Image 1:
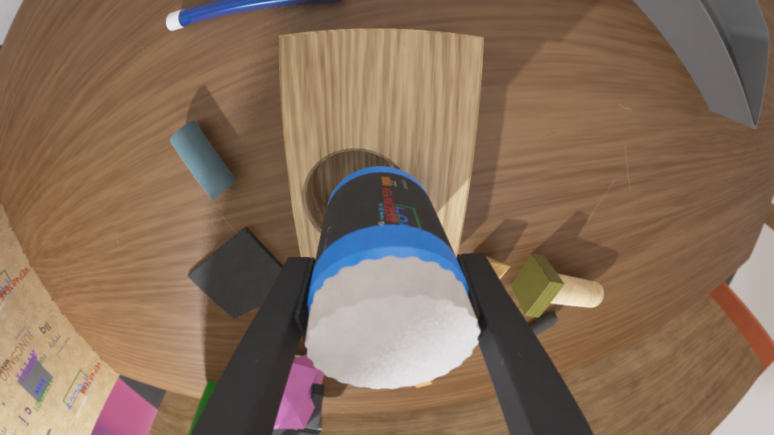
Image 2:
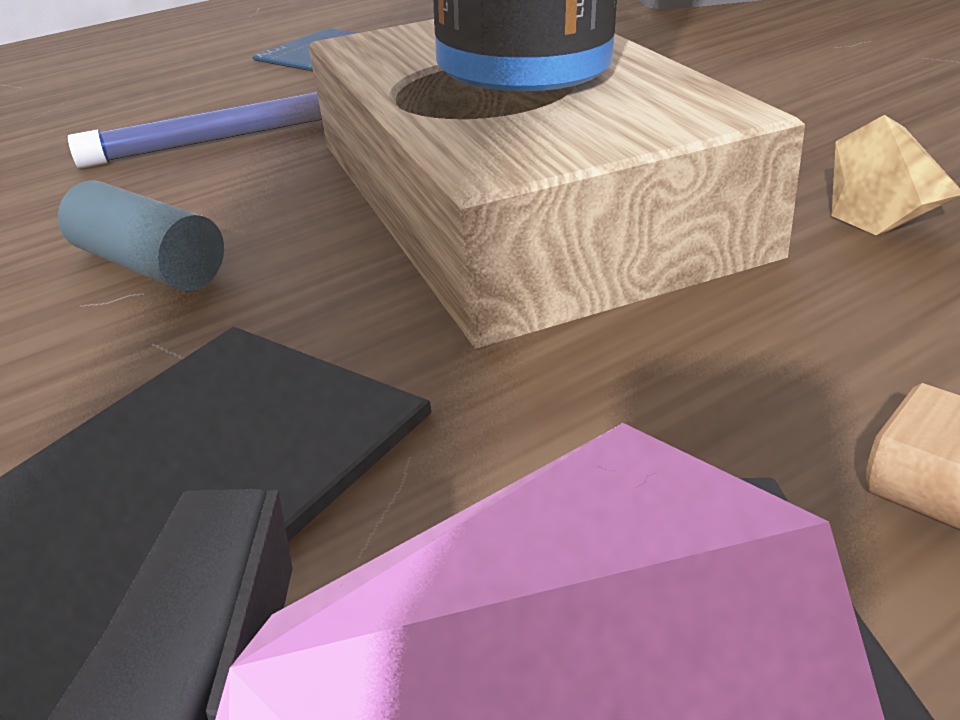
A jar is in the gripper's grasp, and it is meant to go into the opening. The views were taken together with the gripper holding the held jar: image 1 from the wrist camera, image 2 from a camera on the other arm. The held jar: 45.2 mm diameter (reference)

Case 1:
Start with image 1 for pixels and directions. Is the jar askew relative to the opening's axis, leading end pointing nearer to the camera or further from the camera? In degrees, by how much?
1° nearer
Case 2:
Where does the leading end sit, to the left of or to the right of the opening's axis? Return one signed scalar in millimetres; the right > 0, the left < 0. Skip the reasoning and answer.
10.6
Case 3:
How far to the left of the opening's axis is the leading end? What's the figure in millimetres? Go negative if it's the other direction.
-10.6
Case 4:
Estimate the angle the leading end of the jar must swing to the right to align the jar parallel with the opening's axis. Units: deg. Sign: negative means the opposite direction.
4
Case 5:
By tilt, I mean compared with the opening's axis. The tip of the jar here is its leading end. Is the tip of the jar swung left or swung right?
It's swung left.
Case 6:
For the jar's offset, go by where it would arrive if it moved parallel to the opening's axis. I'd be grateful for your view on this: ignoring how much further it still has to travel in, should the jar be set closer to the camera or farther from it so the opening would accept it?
closer
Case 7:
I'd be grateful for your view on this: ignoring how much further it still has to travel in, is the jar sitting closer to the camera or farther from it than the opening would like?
farther
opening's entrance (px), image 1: (355, 201)
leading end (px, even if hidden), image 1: (378, 213)
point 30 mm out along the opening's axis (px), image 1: (348, 239)
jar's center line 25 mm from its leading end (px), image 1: (382, 247)
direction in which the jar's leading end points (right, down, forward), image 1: [-0.07, -0.51, 0.86]
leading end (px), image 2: (523, 64)
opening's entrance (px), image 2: (483, 85)
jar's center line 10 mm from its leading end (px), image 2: (524, 24)
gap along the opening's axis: 4.2 mm
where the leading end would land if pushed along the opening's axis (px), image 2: (524, 81)
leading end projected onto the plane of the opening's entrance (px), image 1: (379, 209)
